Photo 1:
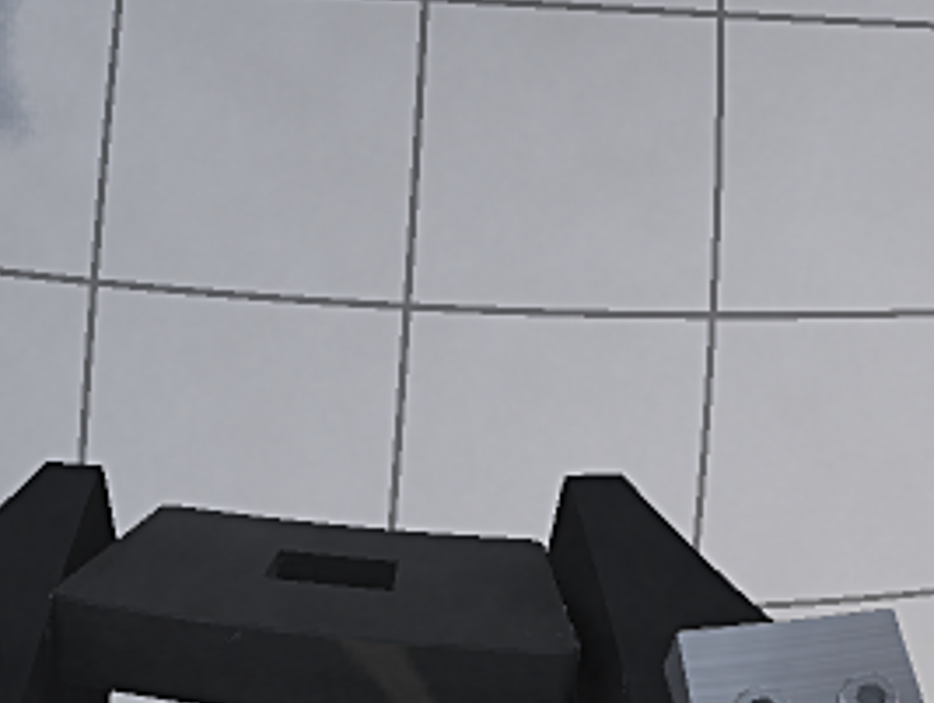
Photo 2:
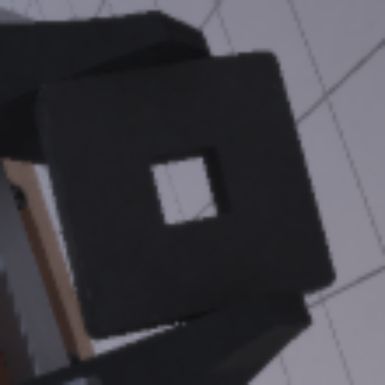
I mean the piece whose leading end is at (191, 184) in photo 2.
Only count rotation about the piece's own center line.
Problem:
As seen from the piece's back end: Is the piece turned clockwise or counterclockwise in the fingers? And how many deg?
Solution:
5° counterclockwise
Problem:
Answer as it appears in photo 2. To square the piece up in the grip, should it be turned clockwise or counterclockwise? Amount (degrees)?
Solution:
5° counterclockwise
